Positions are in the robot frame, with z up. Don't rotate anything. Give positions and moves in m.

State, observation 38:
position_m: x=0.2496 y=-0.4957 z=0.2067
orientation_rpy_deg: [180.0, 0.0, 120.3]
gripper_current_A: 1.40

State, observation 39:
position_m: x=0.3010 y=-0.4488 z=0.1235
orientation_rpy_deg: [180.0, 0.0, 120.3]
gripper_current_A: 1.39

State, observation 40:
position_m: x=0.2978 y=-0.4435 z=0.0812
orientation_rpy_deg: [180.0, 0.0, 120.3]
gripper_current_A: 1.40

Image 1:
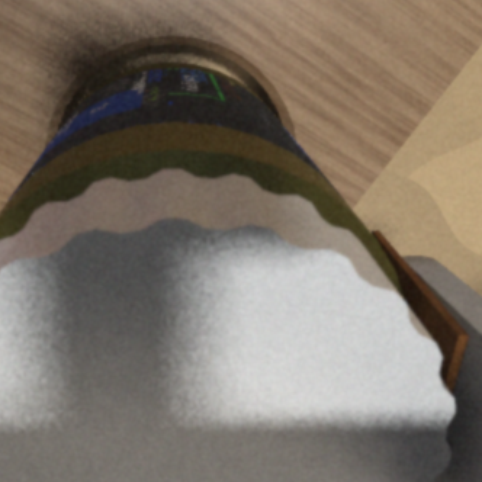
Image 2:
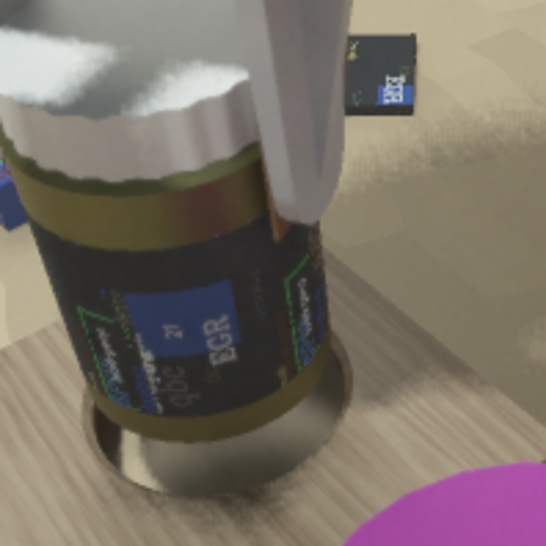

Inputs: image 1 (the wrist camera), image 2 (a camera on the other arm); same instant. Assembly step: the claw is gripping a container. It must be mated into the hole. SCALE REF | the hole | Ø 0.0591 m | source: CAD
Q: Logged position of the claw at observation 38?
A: x=0.2496 y=-0.4957 z=0.2067
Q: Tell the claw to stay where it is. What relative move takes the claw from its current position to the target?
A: x=0.0000 y=0.0000 z=0.0000
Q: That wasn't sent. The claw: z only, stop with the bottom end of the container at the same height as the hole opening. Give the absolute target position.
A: x=0.2978 y=-0.4435 z=0.0697
